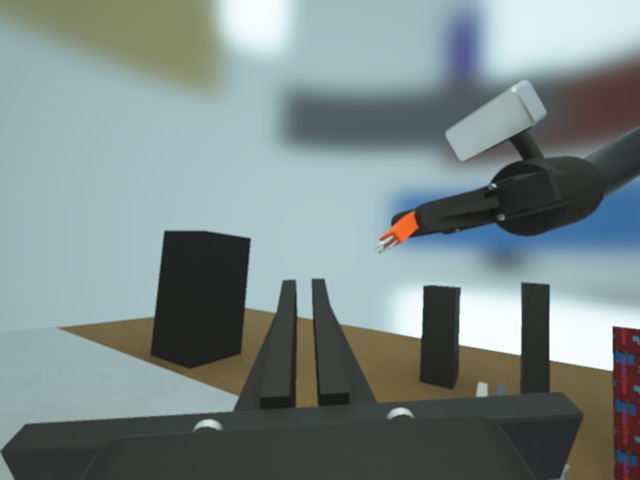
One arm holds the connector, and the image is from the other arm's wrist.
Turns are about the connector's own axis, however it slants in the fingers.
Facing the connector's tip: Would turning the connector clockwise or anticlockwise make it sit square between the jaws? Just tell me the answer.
clockwise
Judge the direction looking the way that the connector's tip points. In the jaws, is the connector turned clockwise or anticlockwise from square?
clockwise
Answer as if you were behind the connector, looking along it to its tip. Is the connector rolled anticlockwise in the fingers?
no
